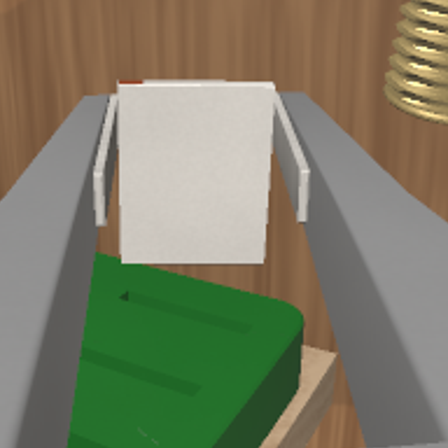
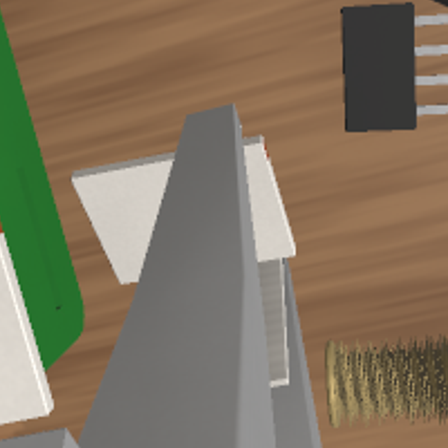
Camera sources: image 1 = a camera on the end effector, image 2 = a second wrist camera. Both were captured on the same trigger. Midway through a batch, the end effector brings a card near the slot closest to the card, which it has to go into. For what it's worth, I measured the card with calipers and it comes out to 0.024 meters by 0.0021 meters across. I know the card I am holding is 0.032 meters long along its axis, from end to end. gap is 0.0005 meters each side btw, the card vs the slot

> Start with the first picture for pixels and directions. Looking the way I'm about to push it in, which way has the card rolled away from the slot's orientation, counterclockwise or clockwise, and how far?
Counterclockwise, 29°.
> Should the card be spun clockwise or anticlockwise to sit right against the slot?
clockwise
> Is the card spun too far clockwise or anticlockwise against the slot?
anticlockwise
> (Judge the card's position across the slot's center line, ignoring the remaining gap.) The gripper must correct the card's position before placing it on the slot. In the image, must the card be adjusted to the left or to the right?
To the left
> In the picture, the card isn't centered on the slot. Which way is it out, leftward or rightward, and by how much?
Rightward, 1.5 mm
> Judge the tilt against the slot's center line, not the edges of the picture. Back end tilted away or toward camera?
toward
